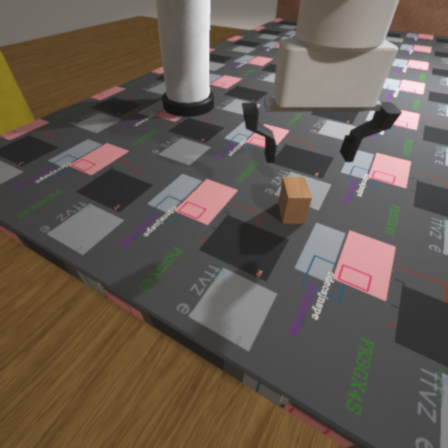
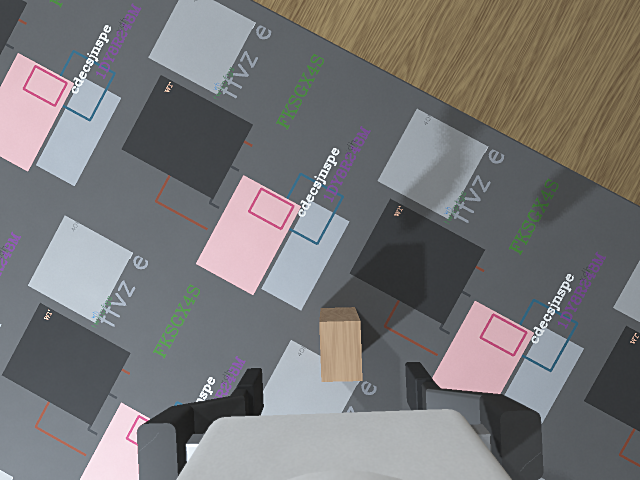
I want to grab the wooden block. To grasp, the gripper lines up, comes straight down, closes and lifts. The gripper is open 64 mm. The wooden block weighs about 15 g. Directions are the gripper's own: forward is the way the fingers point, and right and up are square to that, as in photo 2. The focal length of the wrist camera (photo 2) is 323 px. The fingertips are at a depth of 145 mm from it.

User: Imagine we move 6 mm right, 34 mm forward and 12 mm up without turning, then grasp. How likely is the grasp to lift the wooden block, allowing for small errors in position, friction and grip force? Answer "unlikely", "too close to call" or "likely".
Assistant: too close to call

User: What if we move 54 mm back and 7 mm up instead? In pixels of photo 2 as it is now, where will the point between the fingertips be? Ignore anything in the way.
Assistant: [337, 448]

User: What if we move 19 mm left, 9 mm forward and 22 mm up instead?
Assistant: [291, 332]

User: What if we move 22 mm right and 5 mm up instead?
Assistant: [382, 371]

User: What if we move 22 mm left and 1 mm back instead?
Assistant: [284, 388]

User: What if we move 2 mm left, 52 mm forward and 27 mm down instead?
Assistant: [330, 390]

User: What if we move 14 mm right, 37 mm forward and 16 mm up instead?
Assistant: [356, 326]
